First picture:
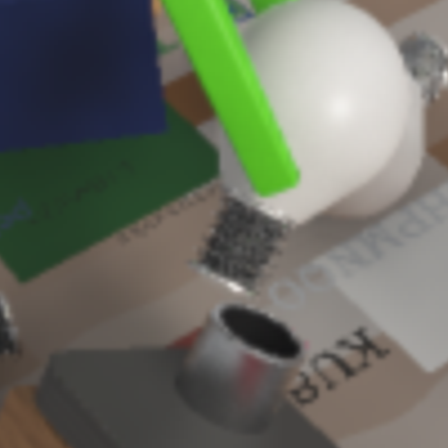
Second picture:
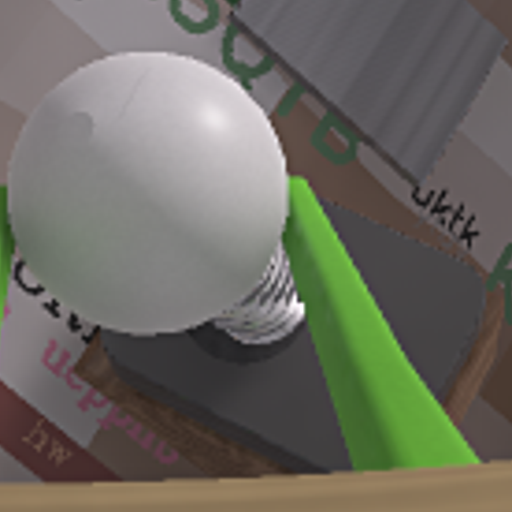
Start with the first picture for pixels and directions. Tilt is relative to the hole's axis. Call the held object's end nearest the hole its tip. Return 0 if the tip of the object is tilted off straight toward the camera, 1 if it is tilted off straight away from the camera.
0
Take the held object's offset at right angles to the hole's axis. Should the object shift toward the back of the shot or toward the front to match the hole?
Toward the back
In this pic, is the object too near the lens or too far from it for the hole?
Too near
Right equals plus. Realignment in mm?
9.3 mm
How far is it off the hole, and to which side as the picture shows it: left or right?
9.3 mm to the left
